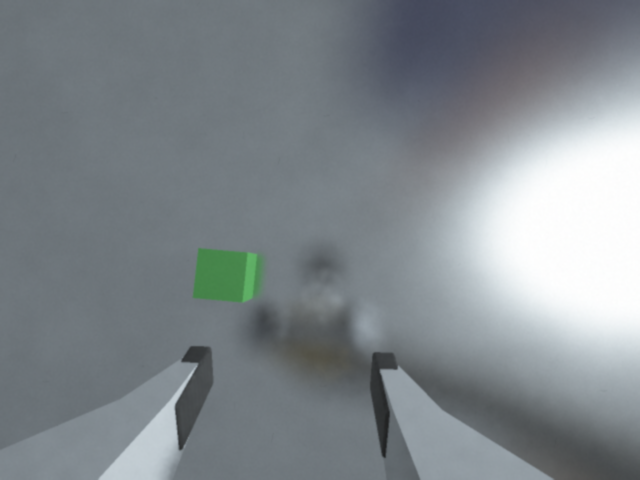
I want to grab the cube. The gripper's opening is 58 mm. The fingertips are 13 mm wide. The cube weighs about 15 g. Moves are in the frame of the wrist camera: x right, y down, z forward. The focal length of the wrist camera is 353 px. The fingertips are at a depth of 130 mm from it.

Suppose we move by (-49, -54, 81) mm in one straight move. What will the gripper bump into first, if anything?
The table

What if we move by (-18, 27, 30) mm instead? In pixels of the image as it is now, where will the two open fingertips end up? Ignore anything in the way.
(193, 402) and (321, 406)

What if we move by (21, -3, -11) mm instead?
(264, 368) and (437, 374)
